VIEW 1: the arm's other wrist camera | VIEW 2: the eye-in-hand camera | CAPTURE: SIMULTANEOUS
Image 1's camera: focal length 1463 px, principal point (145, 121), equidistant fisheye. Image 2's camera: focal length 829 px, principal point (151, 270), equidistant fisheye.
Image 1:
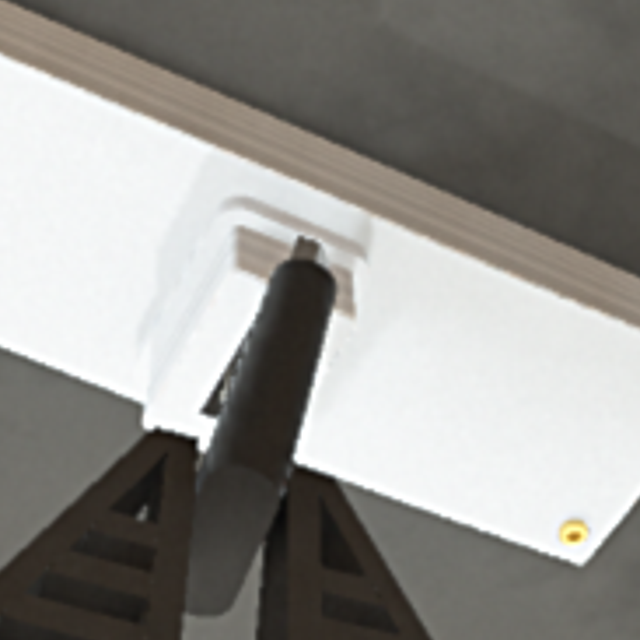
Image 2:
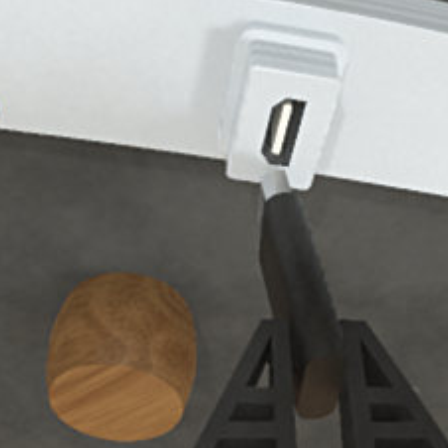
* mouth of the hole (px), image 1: (247, 376)
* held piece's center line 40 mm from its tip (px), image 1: (229, 510)
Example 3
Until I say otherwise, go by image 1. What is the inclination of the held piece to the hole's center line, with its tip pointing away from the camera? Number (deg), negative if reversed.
5
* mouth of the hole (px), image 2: (281, 132)
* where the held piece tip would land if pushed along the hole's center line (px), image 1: (297, 283)
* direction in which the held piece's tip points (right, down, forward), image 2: [-0.09, -0.73, 0.67]
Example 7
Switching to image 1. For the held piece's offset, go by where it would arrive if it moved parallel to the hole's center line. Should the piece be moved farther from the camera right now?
Yes
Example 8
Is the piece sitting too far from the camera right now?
No
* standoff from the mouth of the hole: 1.6 mm
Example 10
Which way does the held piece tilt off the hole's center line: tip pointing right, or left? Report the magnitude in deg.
right, 9 deg
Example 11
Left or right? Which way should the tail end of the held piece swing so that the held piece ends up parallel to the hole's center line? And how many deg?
right, 9 deg
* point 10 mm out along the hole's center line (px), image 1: (245, 430)
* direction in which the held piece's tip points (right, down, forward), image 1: [0.24, -0.39, 0.89]
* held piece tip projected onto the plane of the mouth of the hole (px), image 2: (269, 190)
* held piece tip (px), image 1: (297, 291)
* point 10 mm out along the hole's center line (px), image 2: (283, 166)
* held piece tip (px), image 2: (270, 196)
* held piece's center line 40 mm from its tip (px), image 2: (315, 363)
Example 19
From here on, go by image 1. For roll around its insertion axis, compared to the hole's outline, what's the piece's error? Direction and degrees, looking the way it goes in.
Counterclockwise 8°
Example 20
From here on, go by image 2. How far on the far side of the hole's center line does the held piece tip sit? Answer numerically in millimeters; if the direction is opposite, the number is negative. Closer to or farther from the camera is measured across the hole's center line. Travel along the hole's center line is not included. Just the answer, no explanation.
14.1
